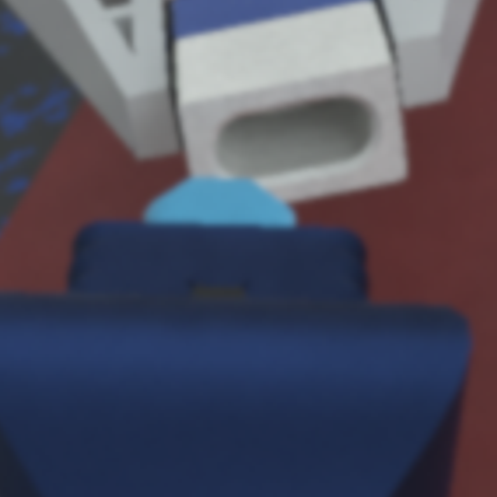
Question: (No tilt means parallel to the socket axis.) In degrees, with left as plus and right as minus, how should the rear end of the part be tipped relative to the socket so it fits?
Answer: -3.5°

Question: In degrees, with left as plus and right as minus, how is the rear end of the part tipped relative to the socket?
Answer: +3.5°

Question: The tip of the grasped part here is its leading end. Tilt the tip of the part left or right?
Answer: Left

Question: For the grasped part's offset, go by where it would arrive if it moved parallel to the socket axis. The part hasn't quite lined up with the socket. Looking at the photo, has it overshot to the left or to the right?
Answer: It has overshot to the left.

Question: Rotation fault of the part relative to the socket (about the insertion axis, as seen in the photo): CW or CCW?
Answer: CW

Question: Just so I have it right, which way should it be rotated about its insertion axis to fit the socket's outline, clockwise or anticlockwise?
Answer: Anticlockwise

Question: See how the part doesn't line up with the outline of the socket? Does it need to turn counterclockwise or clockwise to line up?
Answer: counterclockwise
